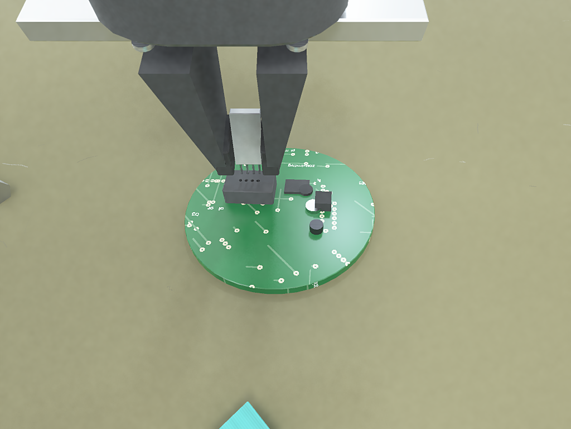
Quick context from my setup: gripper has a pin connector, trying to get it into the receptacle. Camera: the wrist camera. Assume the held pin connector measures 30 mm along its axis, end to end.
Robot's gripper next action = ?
Tilt the pin connector's top 3° left, pivoting on its bottom. Turn it 6° clockwise, as seen from its top. Shift the pin connector 1.1 mm left and 0.7 mm closer to the camera. Then push it straight in.
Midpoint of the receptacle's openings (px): (249, 180)
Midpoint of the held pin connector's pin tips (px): (250, 173)
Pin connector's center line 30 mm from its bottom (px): (245, 111)
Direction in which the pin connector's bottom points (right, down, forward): [0.00, 0.67, 0.74]
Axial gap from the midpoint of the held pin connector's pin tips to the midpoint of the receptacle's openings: 3.0 mm
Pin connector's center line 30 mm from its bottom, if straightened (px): (240, 110)
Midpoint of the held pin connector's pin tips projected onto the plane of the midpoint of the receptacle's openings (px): (251, 178)
